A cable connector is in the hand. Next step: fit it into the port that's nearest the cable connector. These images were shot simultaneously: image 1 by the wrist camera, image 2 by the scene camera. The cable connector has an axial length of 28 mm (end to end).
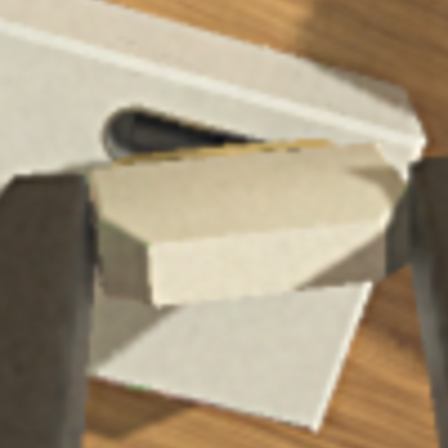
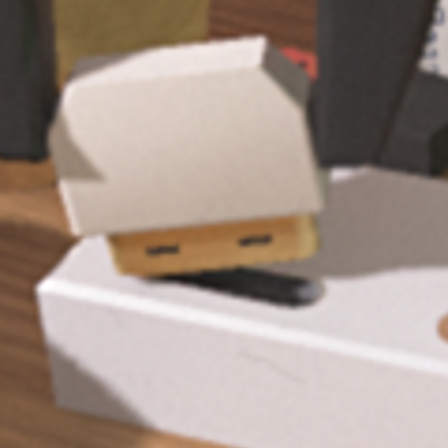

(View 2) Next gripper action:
Swing the cable connector's tail end 7° right, pivoting on its leading end. Roll it 20° clockwise, as seen from its tail end. Then slide it straight in.
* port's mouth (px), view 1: [223, 161]
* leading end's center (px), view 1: [225, 169]
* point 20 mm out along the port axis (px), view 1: [231, 232]
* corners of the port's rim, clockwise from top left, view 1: [116, 104], [344, 167], [326, 216], [101, 155]
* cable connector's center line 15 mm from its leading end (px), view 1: [247, 216]
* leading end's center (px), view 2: [217, 256]
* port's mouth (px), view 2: [220, 276]
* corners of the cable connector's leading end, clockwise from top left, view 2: [119, 254], [321, 233], [318, 259], [113, 280]
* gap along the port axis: 0.0031 m
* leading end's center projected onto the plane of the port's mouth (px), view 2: [219, 277]
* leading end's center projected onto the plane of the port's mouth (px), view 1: [224, 159]
